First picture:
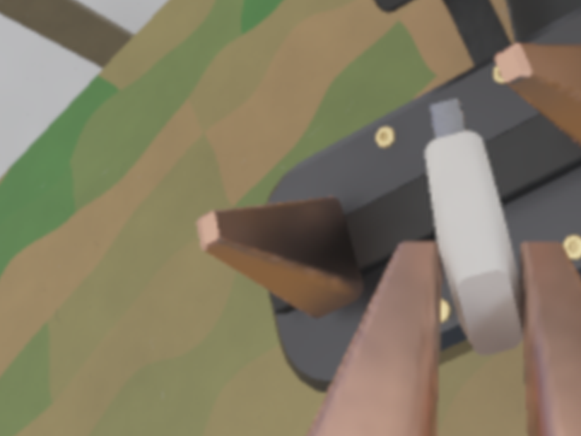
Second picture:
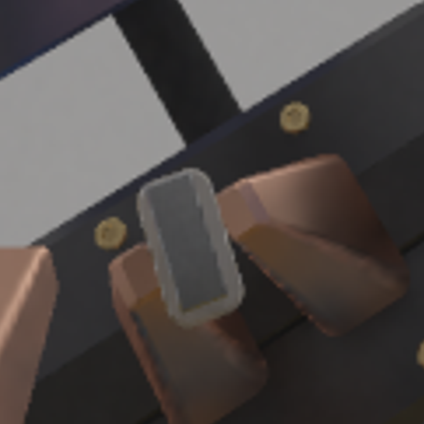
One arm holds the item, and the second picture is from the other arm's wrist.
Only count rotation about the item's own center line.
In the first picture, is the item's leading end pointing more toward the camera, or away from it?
Away
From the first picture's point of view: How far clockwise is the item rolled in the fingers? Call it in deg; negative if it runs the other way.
-12
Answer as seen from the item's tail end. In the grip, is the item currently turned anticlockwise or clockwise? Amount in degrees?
Anticlockwise, 12°
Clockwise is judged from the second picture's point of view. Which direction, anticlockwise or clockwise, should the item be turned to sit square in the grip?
Anticlockwise
